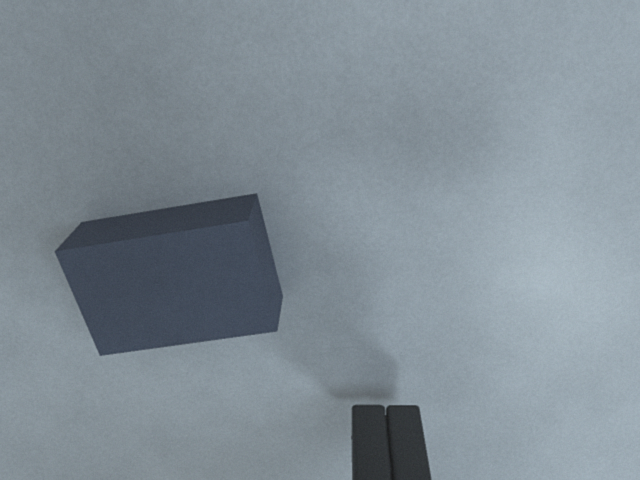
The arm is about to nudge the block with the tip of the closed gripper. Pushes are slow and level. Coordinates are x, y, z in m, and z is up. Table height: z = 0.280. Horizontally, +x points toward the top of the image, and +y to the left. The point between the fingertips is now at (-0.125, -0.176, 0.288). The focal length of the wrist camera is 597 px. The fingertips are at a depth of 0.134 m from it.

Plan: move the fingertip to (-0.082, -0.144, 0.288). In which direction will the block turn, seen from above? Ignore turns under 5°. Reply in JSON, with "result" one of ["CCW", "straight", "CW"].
{"result": "CCW"}
